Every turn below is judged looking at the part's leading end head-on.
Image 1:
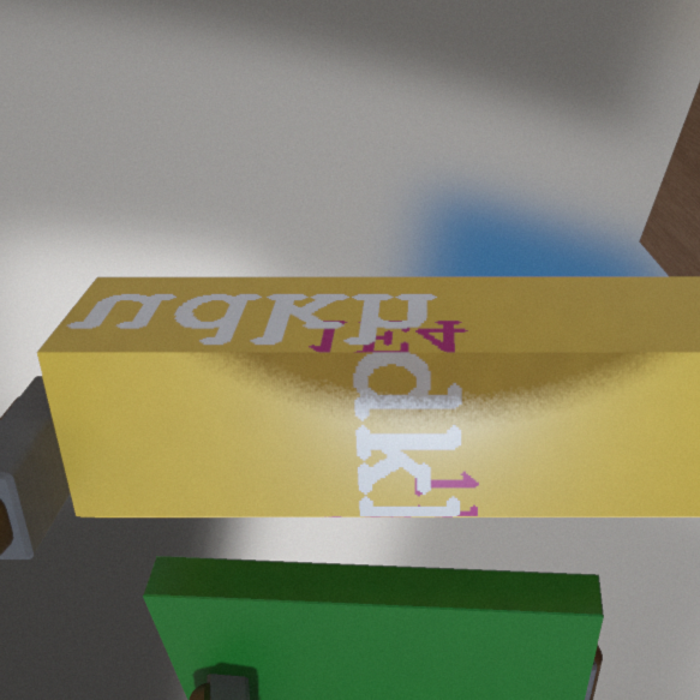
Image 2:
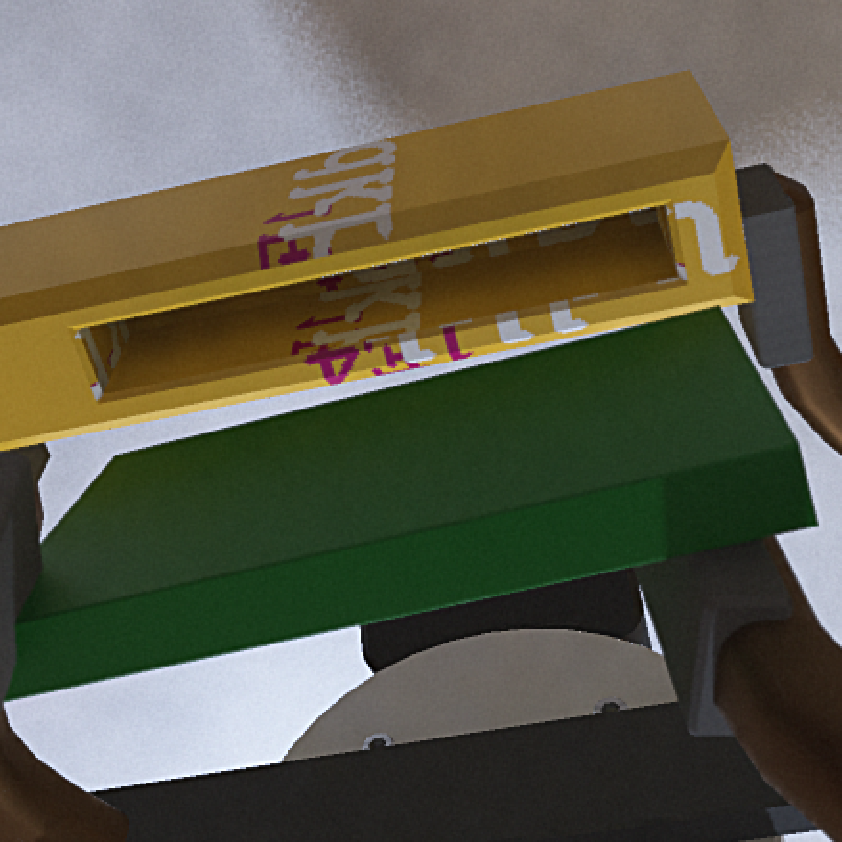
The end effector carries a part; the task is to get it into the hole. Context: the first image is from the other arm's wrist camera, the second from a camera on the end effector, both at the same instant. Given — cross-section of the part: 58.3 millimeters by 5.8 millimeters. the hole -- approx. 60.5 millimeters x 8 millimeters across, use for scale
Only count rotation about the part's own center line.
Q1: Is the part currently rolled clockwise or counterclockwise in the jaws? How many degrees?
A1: clockwise, 16 degrees
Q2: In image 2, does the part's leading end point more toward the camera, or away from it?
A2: away
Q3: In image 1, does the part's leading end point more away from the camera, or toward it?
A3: toward
